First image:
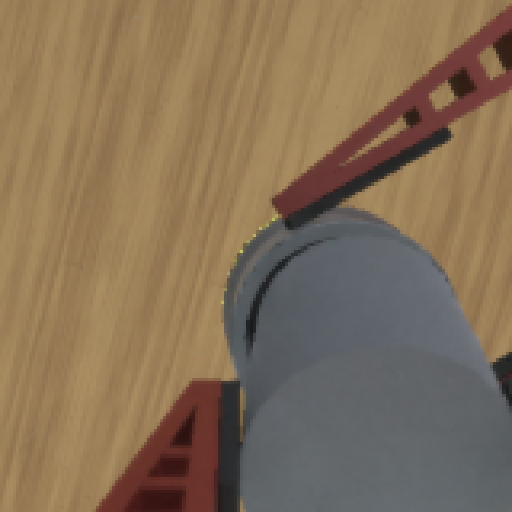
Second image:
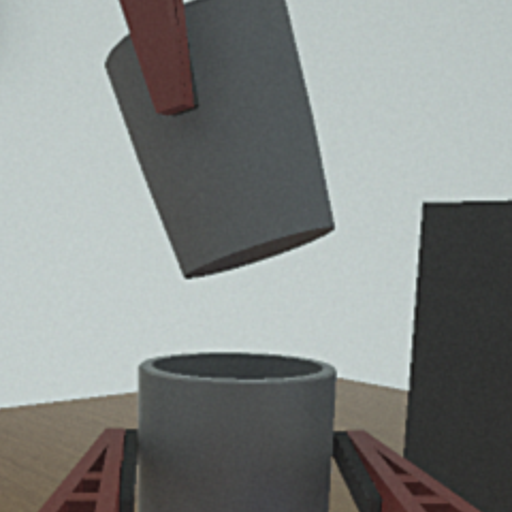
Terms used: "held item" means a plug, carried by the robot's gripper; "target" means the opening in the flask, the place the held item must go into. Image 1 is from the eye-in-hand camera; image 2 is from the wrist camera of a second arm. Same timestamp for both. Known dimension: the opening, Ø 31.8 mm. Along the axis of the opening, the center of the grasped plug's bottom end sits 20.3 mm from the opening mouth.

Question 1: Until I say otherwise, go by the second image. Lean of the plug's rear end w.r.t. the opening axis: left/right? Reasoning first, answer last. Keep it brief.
Leading end at (258, 254)
30 mm back along its center line: (210, 90)
If it were straight, that would be at (265, 74)
The difference has a component of 54.9 px left
At about 5.77 px/mm, that's 54.9 / 5.77 = 9.5 mm
Its rear end leans asin(9.5 / 30) = 18° that way, so its leading end points right
Final answer: Left
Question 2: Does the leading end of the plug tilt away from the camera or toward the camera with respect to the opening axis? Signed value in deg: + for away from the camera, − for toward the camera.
-8
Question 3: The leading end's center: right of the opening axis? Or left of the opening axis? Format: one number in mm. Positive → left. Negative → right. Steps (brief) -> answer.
Leading end at (258, 254), opening at (236, 365)
Gap along the axis ≈ 20.3 mm
Pushed straight in, it lands at (254, 366)
Its miss has a component of 17.9 px right
Scale that way ≈ 5.42 px/mm
Offset = 17.9 / 5.42 = 3.3 mm
Final answer: -3.3
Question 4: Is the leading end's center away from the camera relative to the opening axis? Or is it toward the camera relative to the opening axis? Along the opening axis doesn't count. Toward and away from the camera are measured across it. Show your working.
Leading end at (258, 254), opening at (236, 365)
Gap along the axis ≈ 20.3 mm
Pushed straight in, it lands at (254, 366)
Its miss has a component of 1.1 px toward the camera
Scale that way ≈ 0.81 px/mm
Offset = 1.1 / 0.81 = 1.4 mm
Final answer: Toward
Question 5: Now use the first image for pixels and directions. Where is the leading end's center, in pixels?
(356, 328)
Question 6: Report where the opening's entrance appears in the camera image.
(346, 338)
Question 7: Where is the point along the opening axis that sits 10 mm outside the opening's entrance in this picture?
(351, 345)
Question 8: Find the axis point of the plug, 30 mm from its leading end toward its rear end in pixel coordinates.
(373, 434)
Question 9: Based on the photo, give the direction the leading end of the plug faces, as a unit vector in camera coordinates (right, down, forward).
[0.01, -0.51, 0.86]
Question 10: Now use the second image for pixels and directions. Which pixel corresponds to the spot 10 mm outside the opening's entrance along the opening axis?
(238, 311)
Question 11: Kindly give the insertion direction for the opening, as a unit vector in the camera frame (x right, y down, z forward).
[-0.01, 0.97, 0.24]
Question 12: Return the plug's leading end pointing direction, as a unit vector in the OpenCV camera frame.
[0.29, 0.95, 0.06]
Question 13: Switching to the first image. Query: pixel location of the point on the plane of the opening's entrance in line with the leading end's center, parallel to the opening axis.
(346, 315)
